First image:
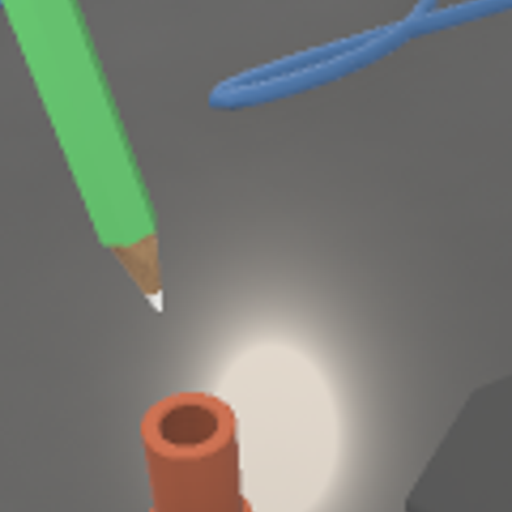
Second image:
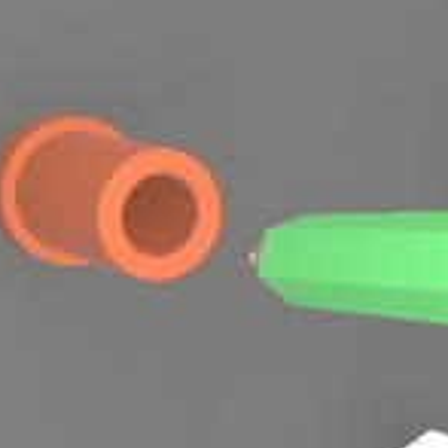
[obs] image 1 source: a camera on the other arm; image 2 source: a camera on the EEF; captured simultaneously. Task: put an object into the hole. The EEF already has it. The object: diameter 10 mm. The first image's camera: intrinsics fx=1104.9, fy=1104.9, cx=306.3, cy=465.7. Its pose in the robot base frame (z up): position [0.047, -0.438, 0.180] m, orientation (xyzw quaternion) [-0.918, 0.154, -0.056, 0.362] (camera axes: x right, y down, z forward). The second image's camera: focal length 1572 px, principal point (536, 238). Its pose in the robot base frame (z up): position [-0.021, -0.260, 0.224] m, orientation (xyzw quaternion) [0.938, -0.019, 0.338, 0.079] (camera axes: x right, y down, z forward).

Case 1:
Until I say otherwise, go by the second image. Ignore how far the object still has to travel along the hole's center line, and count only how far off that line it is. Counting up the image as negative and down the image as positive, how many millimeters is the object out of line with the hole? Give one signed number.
+1.9 mm
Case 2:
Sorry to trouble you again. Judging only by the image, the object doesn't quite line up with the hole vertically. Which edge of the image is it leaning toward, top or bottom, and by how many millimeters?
Bottom, 1.9 mm
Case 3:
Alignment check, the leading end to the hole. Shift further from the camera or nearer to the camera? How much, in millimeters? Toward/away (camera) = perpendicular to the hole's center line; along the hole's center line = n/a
further, 2.1 mm
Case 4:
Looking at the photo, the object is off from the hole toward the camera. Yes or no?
Yes
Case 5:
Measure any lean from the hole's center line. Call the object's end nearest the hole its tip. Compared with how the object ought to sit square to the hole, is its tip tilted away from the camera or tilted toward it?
Away from the camera
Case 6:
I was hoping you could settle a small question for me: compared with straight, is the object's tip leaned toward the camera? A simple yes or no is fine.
No
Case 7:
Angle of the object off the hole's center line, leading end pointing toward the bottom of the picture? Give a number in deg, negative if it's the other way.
+4
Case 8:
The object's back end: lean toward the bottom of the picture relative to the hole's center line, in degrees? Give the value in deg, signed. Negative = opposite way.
-4
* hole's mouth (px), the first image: (188, 423)
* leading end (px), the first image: (160, 309)
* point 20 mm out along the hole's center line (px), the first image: (178, 342)
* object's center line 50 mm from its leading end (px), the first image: (45, 15)
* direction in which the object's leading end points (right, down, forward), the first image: [0.23, 0.72, 0.66]
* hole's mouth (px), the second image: (162, 215)
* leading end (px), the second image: (253, 257)
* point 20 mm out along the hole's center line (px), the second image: (236, 236)
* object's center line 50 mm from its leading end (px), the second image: (432, 266)
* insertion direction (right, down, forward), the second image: [-0.64, -0.14, 0.76]
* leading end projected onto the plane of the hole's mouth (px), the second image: (144, 225)
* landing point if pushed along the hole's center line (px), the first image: (176, 430)
